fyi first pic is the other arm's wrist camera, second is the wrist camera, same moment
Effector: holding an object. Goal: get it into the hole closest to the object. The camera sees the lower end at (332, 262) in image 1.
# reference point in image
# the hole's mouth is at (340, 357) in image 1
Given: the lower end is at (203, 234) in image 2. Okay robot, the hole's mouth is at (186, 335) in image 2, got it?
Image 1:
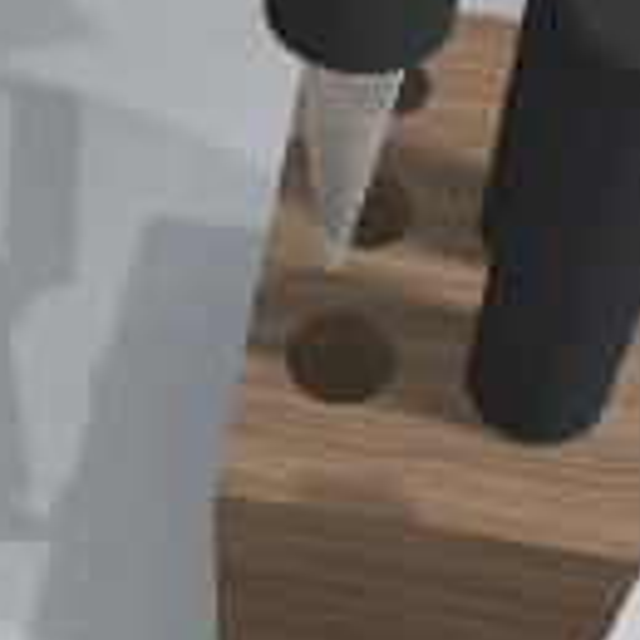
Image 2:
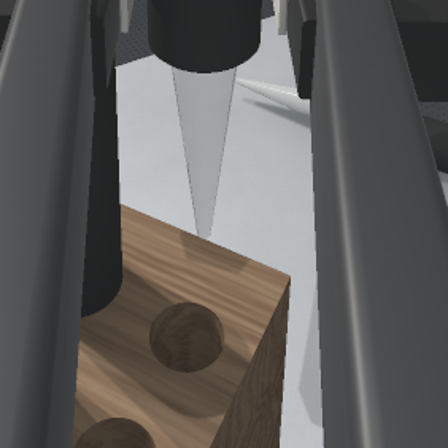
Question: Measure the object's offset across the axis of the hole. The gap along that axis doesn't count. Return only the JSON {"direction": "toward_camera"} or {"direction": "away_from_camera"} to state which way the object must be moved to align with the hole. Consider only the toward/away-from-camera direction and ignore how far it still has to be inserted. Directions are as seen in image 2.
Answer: {"direction": "toward_camera"}
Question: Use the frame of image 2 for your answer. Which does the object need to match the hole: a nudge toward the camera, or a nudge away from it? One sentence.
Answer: It needs a nudge toward the camera.
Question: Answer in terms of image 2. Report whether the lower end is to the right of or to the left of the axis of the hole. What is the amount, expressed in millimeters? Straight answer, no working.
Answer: Right, 2.9 mm
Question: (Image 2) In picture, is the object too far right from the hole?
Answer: Yes
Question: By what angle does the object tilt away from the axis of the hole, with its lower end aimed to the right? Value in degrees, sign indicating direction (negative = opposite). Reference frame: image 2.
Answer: 1
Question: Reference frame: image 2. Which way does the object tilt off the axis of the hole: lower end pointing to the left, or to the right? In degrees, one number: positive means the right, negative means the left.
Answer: 1
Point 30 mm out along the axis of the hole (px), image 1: (356, 211)
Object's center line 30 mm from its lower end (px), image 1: (351, 80)
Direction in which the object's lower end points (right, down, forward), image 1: [-0.02, 0.64, 0.77]
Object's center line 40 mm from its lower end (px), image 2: (204, 37)
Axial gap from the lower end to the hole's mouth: 23.1 mm
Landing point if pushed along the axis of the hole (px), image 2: (202, 330)
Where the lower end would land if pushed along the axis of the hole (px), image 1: (322, 371)
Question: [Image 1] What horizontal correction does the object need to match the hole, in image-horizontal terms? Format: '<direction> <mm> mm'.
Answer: right 2.1 mm
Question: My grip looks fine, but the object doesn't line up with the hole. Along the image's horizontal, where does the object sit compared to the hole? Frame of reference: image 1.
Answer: To the left of it.
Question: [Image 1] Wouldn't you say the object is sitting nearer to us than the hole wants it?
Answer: Yes
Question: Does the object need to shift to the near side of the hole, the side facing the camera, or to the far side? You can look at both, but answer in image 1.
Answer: far
